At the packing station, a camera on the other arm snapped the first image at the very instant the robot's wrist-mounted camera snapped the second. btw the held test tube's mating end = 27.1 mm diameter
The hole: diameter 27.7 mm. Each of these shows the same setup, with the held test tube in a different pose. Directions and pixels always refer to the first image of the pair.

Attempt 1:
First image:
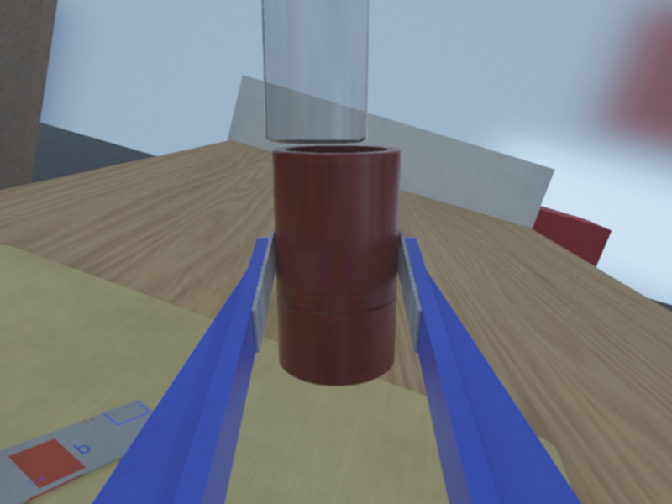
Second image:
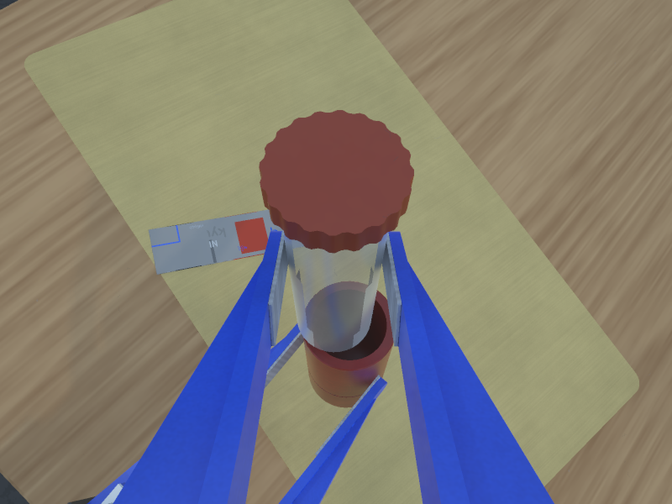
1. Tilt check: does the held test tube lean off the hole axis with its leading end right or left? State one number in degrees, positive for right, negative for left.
0
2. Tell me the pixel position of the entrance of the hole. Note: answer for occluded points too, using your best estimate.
(336, 148)
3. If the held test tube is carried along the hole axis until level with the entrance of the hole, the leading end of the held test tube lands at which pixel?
(316, 149)
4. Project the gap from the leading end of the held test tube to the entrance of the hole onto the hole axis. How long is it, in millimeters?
2.2 mm

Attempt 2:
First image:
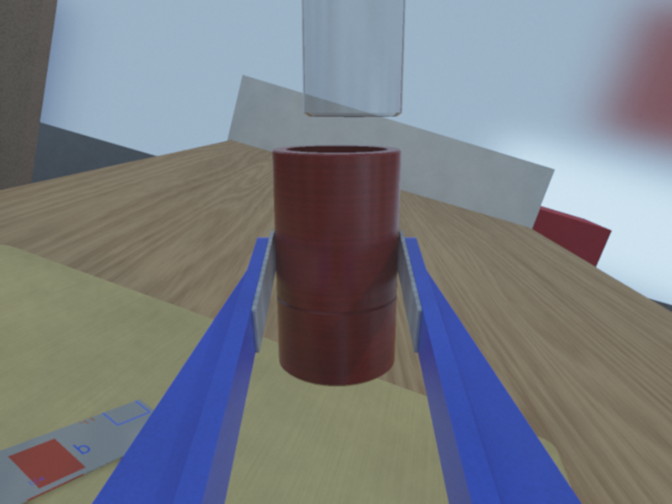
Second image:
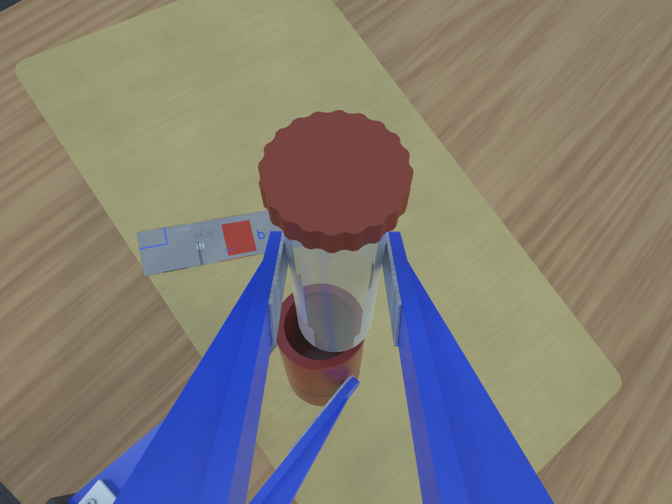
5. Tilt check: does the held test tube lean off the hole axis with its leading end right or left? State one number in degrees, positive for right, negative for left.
0
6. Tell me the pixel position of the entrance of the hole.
(336, 148)
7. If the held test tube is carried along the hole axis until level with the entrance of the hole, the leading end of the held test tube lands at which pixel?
(352, 148)
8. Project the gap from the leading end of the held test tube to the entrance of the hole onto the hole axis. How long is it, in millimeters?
8.5 mm

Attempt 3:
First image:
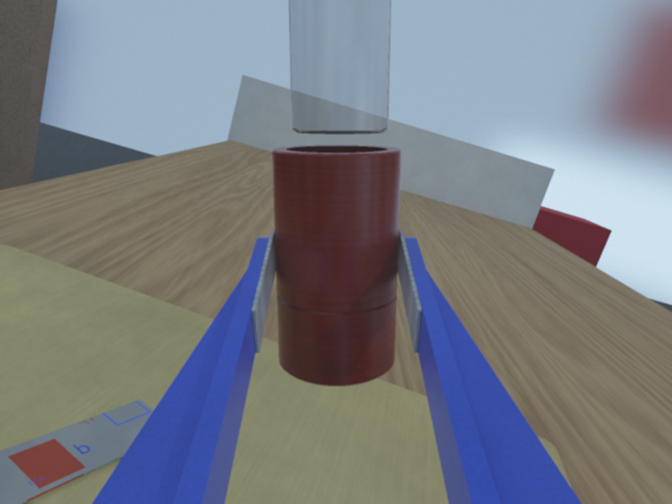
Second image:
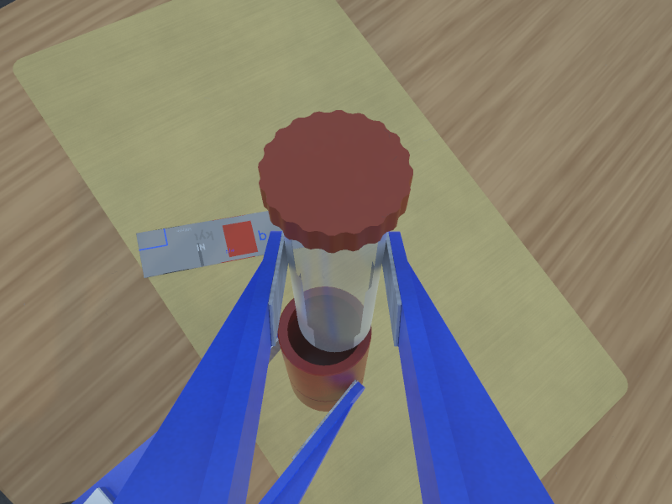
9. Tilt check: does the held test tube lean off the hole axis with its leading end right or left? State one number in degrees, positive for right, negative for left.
0
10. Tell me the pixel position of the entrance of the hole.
(336, 148)
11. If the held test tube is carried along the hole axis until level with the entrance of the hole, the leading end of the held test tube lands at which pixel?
(339, 147)
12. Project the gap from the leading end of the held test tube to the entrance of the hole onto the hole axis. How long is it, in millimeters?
4.2 mm

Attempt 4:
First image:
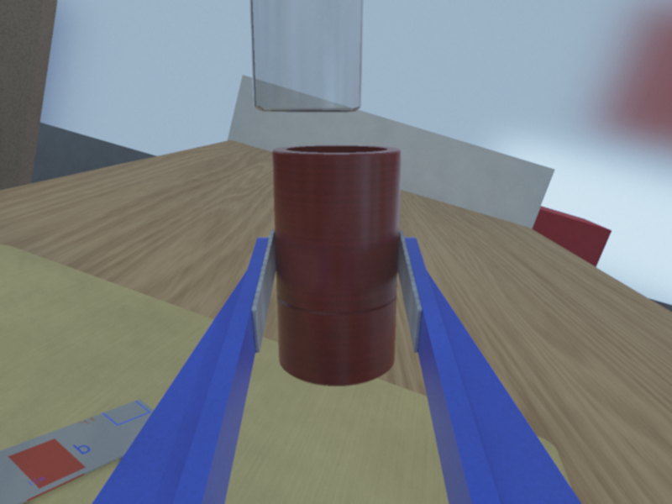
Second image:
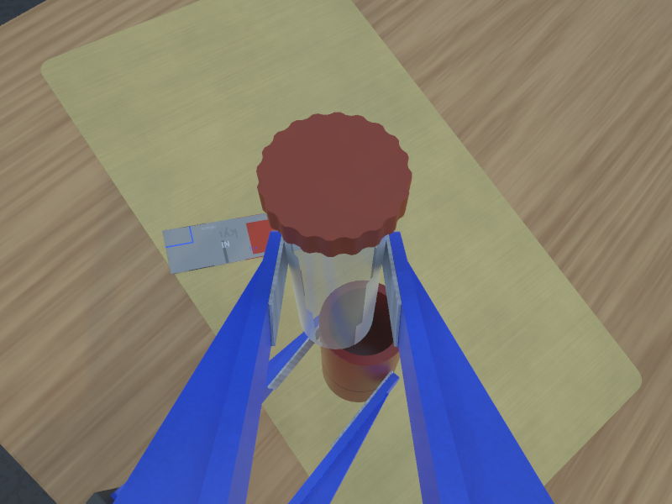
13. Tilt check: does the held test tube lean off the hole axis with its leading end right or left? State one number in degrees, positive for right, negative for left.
0
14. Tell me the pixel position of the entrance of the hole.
(336, 148)
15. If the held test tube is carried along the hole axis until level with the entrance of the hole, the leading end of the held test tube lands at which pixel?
(308, 151)
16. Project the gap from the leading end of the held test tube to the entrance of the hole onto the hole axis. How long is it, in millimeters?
10.0 mm

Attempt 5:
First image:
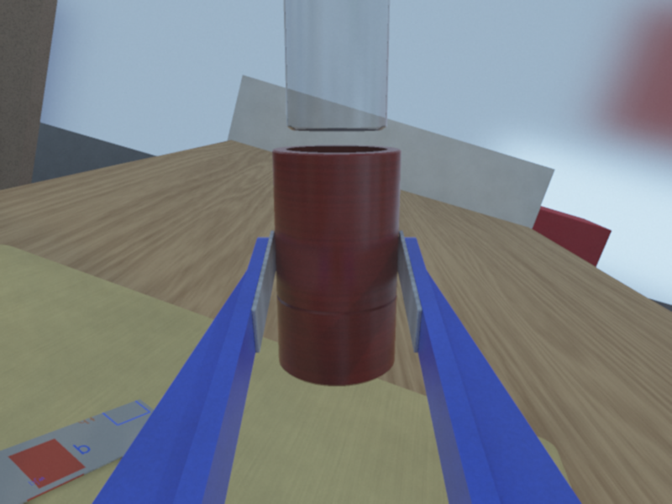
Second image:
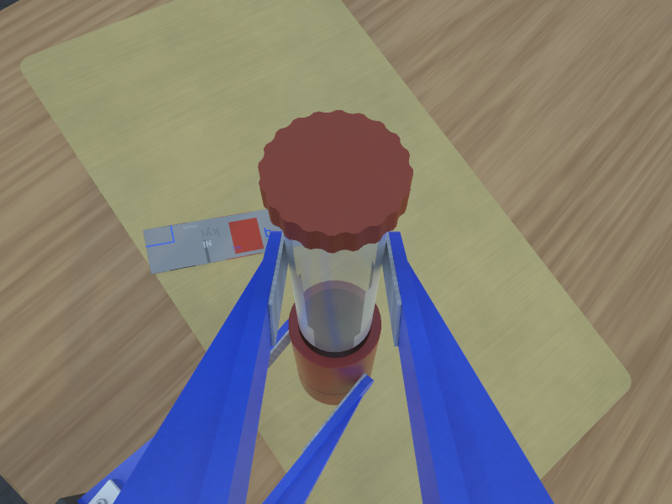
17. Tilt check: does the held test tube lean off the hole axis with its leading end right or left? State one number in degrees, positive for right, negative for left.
0
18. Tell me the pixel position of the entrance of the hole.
(336, 148)
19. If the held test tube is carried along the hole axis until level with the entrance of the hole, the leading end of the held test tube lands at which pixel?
(336, 148)
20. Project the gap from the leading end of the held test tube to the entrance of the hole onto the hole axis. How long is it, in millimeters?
5.1 mm
